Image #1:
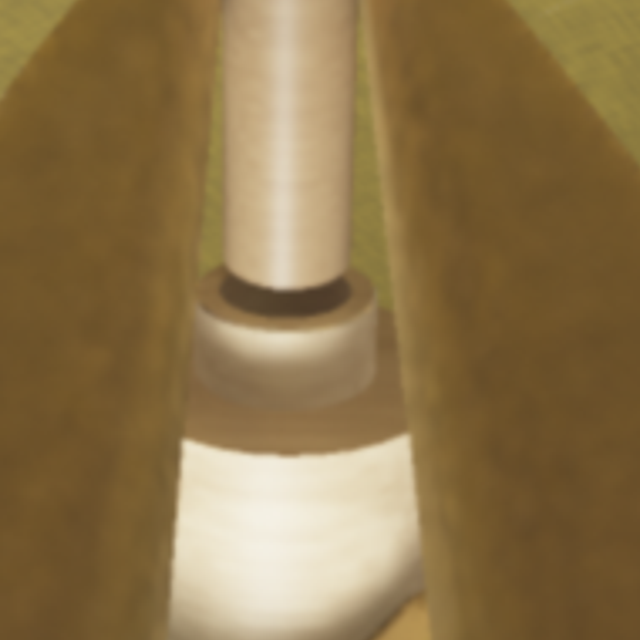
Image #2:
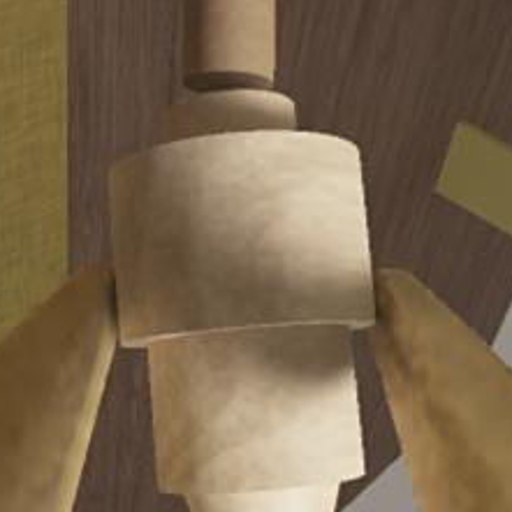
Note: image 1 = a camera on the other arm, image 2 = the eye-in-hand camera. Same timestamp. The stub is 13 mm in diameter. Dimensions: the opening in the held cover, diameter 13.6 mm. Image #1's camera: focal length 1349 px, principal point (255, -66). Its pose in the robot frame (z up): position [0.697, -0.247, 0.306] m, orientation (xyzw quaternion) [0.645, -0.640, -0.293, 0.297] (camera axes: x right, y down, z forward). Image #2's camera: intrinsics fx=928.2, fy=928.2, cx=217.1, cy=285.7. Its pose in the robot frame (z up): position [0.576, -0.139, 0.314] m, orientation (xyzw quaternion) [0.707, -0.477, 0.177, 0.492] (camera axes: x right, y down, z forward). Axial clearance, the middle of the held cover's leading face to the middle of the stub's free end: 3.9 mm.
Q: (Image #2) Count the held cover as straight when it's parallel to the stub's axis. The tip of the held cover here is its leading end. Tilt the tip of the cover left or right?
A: Right
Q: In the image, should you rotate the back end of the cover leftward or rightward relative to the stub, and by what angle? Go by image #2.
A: Leftward, 6°
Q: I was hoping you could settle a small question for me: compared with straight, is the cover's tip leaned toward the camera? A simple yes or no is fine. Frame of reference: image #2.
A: No
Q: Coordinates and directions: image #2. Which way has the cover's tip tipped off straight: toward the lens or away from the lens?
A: Away from the lens, by 3°.
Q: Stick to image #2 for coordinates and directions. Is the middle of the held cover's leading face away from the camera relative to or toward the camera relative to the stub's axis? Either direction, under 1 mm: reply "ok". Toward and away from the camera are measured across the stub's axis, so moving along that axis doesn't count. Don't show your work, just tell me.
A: ok
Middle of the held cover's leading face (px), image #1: (285, 288)
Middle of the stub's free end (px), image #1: (287, 254)
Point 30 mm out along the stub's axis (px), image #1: (283, 502)
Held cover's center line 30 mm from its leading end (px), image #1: (283, 555)
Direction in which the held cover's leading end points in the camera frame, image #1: [0.00, -0.99, -0.17]
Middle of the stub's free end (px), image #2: (227, 84)
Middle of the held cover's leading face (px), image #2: (228, 111)
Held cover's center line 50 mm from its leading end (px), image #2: (259, 469)
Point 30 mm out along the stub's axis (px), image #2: (224, 295)
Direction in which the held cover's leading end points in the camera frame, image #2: [-0.08, -0.99, 0.12]
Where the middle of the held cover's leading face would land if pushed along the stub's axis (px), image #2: (228, 83)
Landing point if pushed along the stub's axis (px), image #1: (285, 254)
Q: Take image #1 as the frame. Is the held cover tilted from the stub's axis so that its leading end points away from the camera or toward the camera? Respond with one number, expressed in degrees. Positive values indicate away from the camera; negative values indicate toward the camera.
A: 7
